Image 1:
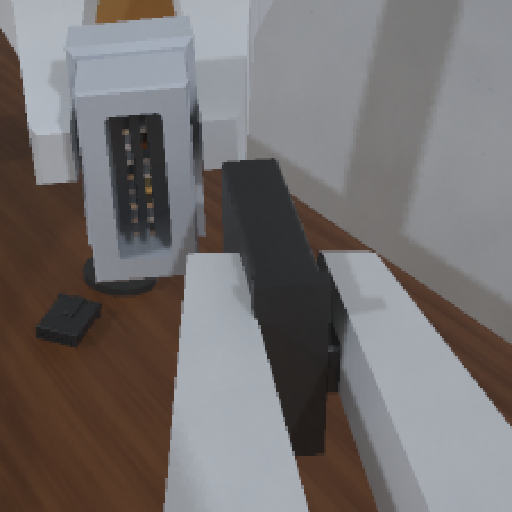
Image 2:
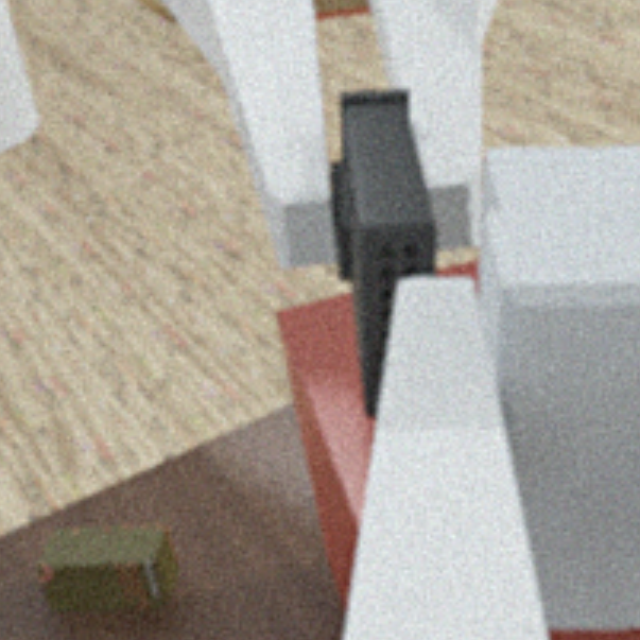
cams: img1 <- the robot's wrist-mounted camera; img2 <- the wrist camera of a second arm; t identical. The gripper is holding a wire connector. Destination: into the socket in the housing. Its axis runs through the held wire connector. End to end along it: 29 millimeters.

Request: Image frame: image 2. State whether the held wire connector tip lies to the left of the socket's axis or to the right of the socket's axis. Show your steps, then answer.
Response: Tip at (399, 325), socket at (560, 290)
Gap along the axis ≈ 3.3 mm
Pushed straight in, it lands at (401, 346)
Its miss has a component of 166.1 px to the left
Scale that way ≈ 12.31 px/mm
Offset = 166.1 / 12.31 = 13.5 mm
Answer: left
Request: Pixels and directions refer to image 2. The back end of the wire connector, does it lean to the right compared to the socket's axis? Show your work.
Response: Tip at (399, 325)
20 mm back along its center line: (382, 220)
If it were straight, that would be at (388, 214)
The difference has a component of 7.1 px to the left
At about 10.33 px/mm, that's 7.1 / 10.33 = 0.7 mm
Its back end leans asin(0.7 / 20) = 2° that way, so its tip points to the right
Answer: no
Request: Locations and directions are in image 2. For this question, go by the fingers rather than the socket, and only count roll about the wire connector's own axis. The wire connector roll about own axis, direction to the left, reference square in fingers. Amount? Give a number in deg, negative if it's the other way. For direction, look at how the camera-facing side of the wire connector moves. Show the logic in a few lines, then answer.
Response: Across its tip, its midline runs from (361, 327) to (438, 323)
Square in the fingers, that would run from (361, 329) to (438, 320)
So it's rolled about 4° to the right
Answer: -4
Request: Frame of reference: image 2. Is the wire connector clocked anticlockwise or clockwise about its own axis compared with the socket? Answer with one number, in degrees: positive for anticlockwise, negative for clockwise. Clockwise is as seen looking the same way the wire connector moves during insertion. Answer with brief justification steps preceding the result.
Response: Across its tip, its midline runs from (361, 327) to (438, 323)
Matched to the socket, that would run from (361, 326) to (438, 324)
So it's rolled about 1° clockwise
Answer: -1
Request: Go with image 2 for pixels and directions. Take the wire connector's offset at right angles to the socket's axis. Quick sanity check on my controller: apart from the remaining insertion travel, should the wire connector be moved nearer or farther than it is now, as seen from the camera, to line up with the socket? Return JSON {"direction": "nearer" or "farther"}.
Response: {"direction": "nearer"}
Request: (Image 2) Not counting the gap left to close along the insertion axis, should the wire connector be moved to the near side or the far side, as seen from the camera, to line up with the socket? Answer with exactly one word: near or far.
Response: near
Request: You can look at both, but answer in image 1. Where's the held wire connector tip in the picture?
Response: (249, 230)
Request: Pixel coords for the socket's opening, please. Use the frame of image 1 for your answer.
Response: (139, 189)
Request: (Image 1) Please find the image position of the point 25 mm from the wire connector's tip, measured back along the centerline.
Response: (284, 353)
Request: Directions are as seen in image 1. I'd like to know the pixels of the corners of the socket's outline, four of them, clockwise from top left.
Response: (104, 117), (162, 112), (173, 255), (119, 260)
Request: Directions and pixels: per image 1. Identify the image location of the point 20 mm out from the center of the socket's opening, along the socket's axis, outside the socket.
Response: (142, 270)
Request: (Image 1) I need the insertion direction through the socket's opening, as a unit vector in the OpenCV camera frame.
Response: [0.03, -0.47, 0.88]
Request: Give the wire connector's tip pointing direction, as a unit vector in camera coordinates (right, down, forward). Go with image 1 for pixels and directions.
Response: [-0.01, -0.49, 0.87]
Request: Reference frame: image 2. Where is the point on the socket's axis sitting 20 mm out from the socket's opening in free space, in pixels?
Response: (527, 180)
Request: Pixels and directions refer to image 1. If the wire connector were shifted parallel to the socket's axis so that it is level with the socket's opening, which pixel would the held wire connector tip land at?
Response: (246, 217)
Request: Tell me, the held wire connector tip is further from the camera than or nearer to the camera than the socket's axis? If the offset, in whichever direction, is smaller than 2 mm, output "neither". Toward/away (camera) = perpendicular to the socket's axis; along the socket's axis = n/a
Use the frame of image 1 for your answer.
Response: further
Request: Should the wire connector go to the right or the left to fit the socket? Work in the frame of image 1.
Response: It should go to the left.
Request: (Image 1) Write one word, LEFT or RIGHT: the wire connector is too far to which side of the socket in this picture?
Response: RIGHT
